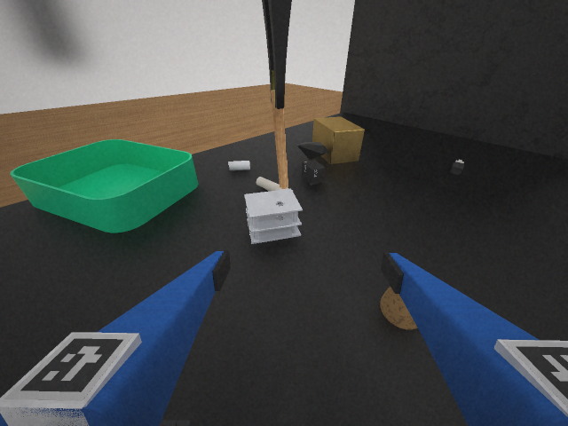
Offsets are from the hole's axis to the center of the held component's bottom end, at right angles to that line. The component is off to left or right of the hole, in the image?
Right
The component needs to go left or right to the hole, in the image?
Left
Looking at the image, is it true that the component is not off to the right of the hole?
No
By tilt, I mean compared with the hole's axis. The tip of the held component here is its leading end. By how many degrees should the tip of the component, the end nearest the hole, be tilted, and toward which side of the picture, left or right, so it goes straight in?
4° to the left
